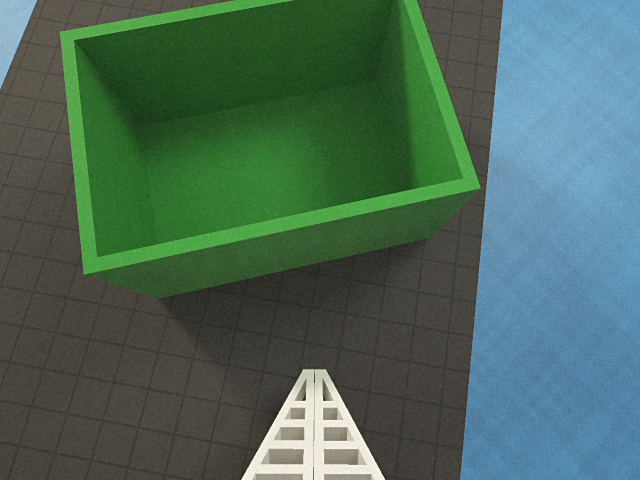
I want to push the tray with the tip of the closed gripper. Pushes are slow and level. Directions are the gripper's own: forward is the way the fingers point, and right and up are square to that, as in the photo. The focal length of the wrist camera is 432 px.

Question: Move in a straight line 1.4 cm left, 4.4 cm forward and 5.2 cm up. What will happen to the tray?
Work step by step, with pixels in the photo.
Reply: The push goes from (314, 374) to (280, 191).
In the photo, it goes mostly up.
The center of mass is at (272, 155). Projected to the push's height, it's at (273, 163).
The push's line passes through the center of mass.
Pushing up, through the center of mass, slides it with almost no turn.
Answer: It slides along with almost no turn.
